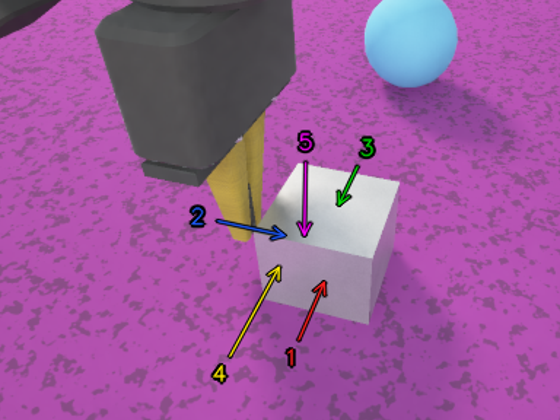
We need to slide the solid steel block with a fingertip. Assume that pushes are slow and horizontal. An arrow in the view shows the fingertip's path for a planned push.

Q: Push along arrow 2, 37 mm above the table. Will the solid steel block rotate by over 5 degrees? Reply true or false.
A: true
